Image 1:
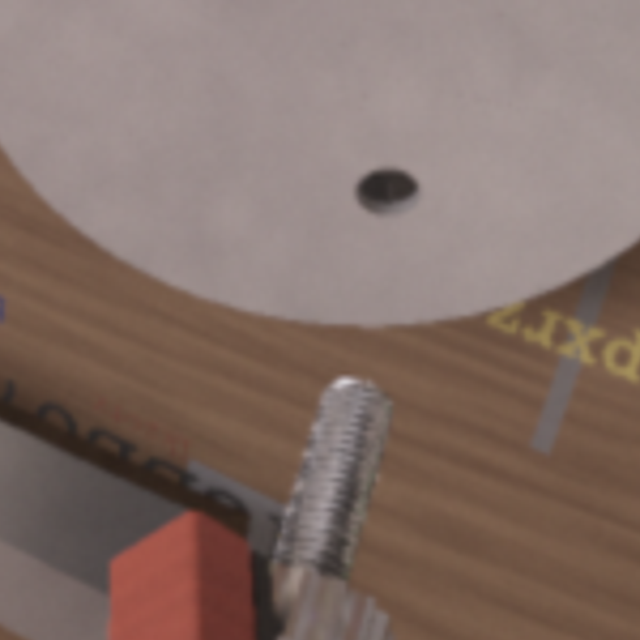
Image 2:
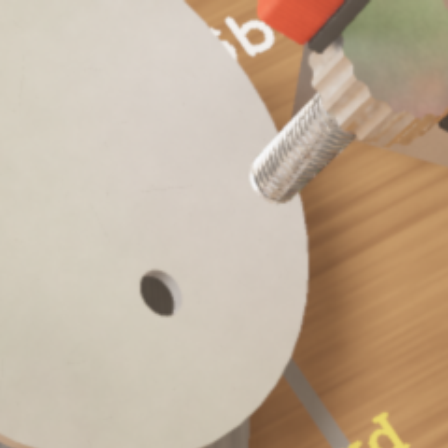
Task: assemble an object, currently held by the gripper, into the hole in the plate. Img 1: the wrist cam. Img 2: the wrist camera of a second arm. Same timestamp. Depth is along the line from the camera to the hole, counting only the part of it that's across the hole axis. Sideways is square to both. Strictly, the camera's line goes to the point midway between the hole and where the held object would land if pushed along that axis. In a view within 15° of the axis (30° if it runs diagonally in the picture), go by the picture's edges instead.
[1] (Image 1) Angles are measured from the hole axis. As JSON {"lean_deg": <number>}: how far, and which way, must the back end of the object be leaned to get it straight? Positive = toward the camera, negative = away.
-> {"lean_deg": -2}
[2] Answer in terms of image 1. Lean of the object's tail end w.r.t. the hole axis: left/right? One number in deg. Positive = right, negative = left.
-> -9
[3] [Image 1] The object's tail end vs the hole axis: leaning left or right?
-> left
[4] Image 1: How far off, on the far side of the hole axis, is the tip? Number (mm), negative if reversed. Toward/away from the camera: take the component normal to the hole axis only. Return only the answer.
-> -2.6
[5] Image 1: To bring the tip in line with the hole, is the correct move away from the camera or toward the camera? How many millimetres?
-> away, 2.6 mm
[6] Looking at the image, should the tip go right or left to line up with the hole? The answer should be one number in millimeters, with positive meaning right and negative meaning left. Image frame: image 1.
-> +2.5
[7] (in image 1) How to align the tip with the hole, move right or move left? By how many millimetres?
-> right, 2.5 mm
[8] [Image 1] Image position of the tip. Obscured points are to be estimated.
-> [358, 402]
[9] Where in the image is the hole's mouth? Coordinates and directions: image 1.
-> [388, 192]
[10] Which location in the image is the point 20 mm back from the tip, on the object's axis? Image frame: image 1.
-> [316, 549]
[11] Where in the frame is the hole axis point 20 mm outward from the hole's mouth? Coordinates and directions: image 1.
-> [384, 308]
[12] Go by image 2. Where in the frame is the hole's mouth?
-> [161, 293]
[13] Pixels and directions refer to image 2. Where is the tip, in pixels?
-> [272, 179]
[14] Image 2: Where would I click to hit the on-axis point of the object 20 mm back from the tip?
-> [340, 111]
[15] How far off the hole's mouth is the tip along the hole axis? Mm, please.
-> 36.4 mm
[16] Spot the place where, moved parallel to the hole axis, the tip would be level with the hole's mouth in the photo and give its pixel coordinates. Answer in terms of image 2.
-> [142, 284]
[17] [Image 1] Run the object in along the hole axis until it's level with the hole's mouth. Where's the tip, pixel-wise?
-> [368, 177]
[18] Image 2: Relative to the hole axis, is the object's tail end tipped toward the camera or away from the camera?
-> toward
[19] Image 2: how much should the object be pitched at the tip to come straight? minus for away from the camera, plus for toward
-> +9°
